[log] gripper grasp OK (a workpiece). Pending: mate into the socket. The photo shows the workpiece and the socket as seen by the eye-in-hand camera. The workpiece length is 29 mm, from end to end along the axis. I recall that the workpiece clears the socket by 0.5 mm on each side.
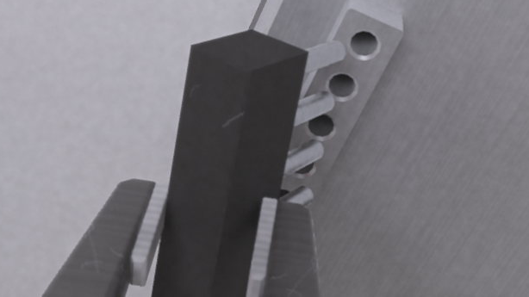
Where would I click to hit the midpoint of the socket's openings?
[320, 127]
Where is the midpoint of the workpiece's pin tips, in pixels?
[314, 149]
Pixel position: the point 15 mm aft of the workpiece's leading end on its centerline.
[257, 178]
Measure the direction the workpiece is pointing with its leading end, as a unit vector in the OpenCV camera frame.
[0.50, -0.18, 0.85]
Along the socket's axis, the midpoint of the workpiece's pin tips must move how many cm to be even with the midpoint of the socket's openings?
0.69 cm
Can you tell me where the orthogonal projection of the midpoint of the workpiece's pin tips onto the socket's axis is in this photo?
[317, 150]
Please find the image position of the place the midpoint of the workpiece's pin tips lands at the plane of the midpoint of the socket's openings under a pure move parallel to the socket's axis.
[318, 126]
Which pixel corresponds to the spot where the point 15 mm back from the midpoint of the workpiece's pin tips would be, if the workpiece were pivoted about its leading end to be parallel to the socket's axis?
[305, 207]
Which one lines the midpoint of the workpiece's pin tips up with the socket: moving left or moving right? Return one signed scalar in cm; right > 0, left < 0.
0.04
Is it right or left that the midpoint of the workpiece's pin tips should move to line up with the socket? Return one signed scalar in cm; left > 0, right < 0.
-0.04
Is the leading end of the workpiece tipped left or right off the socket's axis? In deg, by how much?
right, 29°
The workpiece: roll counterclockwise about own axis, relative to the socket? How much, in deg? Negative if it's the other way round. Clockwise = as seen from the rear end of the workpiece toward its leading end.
15
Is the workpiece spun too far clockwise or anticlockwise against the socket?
anticlockwise
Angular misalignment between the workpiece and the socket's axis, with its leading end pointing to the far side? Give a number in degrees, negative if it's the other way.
10
